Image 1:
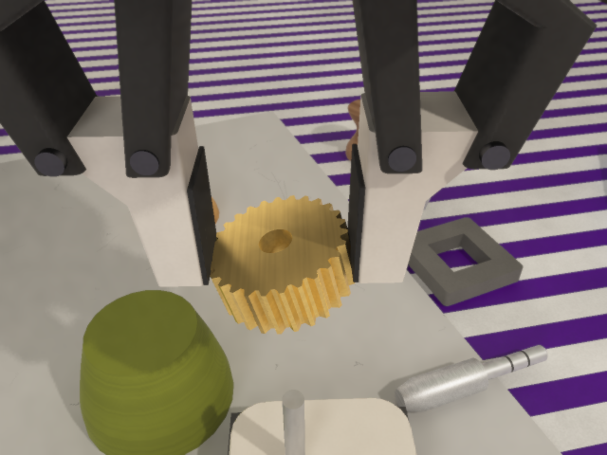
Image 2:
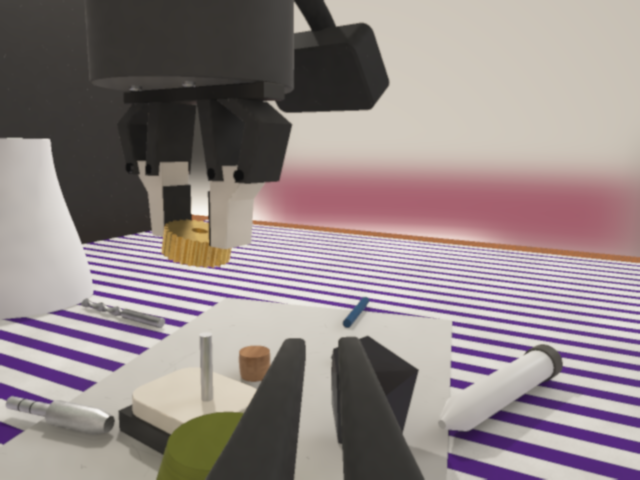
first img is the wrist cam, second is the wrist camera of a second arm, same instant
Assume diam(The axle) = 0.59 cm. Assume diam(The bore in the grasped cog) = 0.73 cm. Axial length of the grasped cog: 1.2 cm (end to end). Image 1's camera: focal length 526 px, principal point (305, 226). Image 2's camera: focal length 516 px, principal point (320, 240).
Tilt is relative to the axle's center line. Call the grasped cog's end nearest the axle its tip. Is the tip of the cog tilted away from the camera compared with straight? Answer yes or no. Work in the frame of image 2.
yes
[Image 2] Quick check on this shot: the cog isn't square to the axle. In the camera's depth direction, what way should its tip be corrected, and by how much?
Toward the camera, 9°
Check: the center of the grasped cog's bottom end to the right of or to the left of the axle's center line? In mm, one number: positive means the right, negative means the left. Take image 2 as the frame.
-3.3
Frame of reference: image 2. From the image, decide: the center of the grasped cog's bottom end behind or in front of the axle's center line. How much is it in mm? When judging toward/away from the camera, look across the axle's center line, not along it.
In front, 2.9 mm
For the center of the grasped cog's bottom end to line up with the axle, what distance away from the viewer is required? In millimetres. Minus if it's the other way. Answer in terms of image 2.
2.9
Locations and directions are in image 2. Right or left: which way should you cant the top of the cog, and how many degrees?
Left, 9 degrees
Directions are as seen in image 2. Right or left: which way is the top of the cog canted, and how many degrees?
Right, 9 degrees
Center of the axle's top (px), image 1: (293, 399)
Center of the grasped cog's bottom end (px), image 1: (288, 278)
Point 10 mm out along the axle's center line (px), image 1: (292, 376)
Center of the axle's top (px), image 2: (205, 334)
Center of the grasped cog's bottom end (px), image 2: (196, 254)
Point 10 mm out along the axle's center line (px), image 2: (205, 314)
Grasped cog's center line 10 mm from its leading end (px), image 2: (199, 233)
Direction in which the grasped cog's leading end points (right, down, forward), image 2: [-0.21, 0.93, 0.29]
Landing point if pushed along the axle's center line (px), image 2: (198, 337)
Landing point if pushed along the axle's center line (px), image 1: (292, 384)
